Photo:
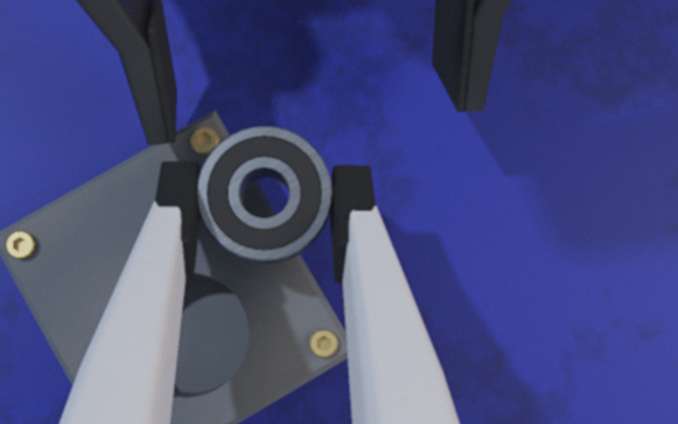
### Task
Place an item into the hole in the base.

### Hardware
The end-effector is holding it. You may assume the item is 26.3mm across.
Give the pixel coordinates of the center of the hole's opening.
[186, 334]
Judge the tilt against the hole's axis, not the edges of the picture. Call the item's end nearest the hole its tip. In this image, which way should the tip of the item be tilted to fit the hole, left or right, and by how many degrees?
Left, 2 degrees
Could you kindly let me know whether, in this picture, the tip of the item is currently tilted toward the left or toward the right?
The tip is tilted toward the right.
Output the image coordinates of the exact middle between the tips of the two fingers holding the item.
[266, 183]
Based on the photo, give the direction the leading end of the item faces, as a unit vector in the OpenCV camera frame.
[0.02, 0.07, 1.00]
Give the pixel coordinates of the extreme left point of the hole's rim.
[124, 334]
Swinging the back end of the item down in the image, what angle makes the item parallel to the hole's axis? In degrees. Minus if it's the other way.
-1
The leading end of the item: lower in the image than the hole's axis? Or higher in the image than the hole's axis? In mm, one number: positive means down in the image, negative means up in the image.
-28
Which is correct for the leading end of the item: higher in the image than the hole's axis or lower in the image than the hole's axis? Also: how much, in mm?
Higher, 28 mm
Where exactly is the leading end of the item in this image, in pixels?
[267, 201]
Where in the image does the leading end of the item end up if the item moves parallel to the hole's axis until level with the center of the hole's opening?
[267, 206]
